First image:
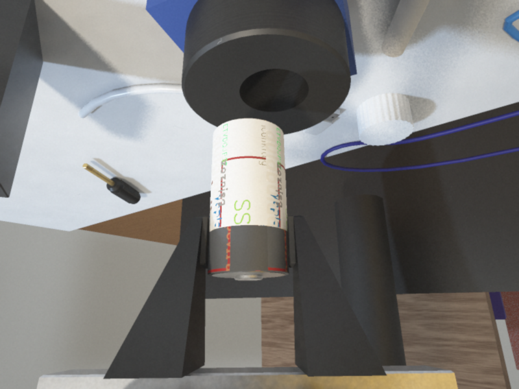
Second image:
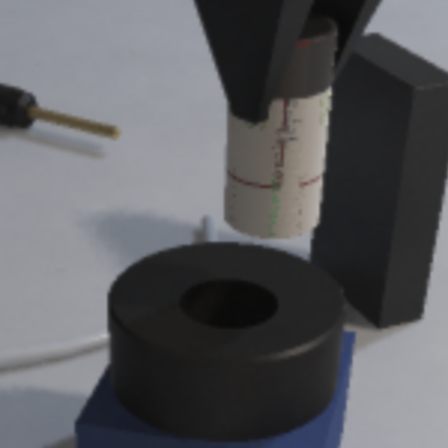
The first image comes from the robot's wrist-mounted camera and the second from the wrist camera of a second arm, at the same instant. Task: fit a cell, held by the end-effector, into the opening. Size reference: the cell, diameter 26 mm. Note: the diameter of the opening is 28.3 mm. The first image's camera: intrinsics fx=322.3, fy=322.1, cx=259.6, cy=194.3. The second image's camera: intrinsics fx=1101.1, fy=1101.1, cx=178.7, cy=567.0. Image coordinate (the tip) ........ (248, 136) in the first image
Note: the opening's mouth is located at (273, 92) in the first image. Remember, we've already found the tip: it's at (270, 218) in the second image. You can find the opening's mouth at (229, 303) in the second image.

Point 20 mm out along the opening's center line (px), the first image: (275, 135)
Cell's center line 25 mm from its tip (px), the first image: (248, 201)
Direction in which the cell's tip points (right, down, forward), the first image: [-0.01, -0.95, 0.32]
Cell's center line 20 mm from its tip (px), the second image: (275, 145)
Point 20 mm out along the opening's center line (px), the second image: (231, 237)
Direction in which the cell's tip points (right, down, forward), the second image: [-0.01, 0.73, 0.68]
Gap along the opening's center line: 23.4 mm
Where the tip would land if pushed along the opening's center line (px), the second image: (265, 295)
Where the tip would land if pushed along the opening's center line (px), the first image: (248, 83)
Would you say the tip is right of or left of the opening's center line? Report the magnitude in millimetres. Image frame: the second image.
10.4 mm right
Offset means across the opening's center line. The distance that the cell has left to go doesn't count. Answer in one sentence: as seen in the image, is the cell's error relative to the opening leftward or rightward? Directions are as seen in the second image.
Its error is rightward.
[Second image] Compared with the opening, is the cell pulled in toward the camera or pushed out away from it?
Pushed out
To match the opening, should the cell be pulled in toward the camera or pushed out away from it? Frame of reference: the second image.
Pulled in
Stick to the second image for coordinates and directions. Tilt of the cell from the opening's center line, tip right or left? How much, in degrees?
0.0 degrees
